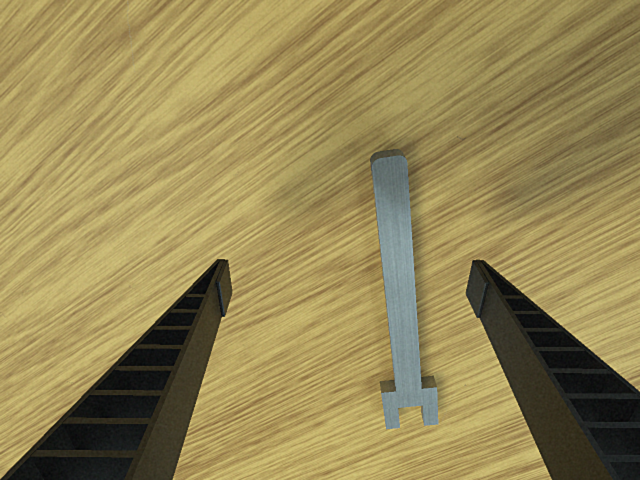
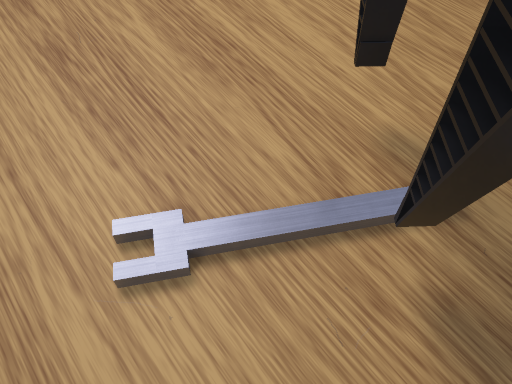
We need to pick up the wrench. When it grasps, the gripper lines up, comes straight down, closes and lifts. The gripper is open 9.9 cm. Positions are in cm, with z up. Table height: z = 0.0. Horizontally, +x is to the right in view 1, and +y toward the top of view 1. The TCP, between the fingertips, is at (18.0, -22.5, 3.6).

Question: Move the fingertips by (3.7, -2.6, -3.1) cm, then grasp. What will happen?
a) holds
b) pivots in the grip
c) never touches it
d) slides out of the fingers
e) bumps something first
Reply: a
